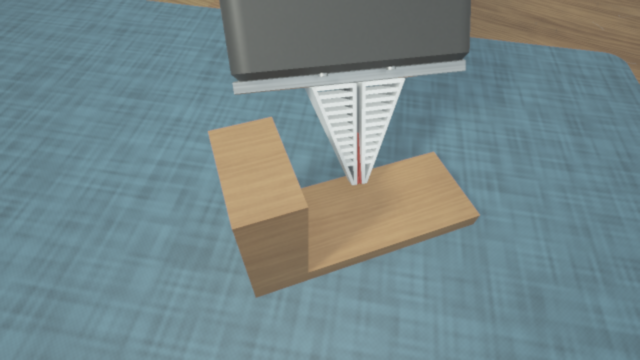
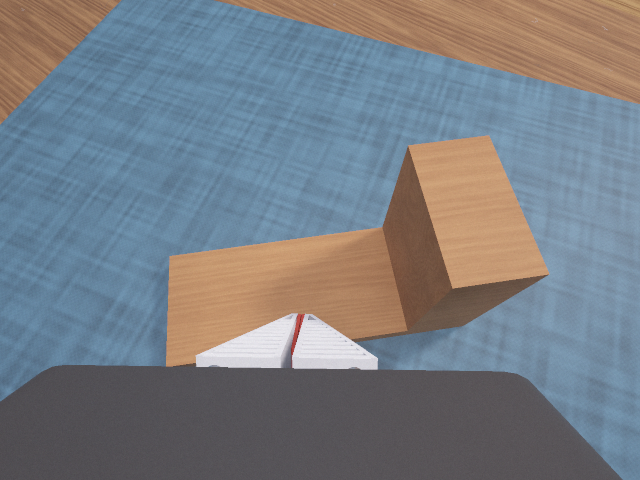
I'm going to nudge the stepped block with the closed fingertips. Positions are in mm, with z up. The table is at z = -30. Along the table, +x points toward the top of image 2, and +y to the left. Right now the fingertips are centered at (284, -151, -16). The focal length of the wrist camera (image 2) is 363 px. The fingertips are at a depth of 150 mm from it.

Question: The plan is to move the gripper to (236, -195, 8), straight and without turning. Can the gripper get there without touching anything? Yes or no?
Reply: Yes
